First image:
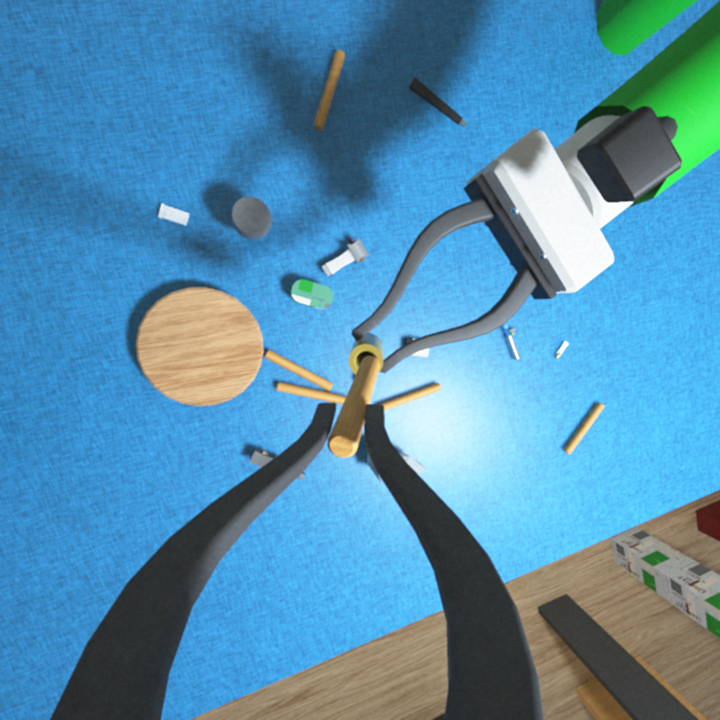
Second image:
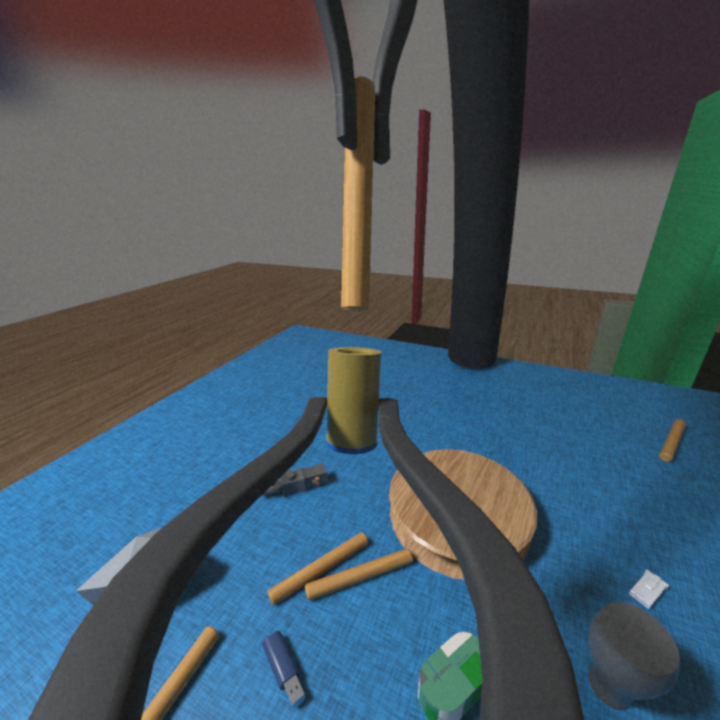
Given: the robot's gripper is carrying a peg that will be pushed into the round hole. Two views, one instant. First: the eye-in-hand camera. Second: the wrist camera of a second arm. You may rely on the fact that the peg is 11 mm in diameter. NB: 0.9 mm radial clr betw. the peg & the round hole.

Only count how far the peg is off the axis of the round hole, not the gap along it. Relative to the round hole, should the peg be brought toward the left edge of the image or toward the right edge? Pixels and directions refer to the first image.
It should be brought toward the left edge.
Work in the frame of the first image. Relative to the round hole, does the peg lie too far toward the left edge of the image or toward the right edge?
It lies too far toward the right edge.
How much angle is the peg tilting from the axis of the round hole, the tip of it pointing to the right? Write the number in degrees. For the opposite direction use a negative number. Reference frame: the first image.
5
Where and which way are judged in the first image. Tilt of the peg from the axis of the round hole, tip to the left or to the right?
Right
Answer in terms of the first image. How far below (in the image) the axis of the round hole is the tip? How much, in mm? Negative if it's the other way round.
-2
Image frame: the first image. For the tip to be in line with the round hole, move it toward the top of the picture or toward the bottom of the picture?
Down
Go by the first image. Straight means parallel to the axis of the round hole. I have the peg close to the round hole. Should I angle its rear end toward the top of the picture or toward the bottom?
Top
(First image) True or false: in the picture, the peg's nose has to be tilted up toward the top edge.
False
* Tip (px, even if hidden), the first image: (370, 364)
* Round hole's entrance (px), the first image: (365, 361)
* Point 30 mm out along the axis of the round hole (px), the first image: (363, 374)
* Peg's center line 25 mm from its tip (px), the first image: (364, 380)
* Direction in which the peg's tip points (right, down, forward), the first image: [0.15, -0.33, 0.93]
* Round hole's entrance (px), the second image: (354, 351)
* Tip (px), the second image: (355, 310)
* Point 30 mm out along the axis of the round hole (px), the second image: (357, 276)
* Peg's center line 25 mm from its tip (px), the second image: (356, 246)
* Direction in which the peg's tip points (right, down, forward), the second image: [-0.03, 1.00, 0.04]
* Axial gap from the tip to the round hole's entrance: 16 mm
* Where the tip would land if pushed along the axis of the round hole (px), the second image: (353, 352)
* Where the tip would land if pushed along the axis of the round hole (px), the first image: (371, 357)
